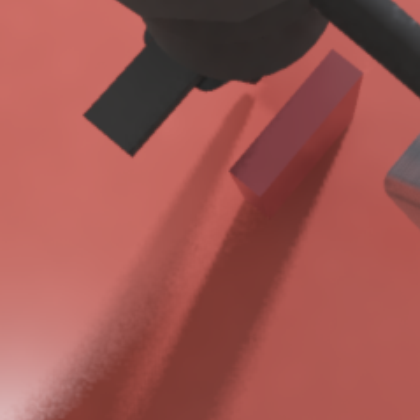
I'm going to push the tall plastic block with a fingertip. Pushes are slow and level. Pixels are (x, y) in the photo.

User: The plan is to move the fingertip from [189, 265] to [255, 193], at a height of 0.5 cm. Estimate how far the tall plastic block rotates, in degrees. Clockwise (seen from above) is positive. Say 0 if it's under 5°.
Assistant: 0
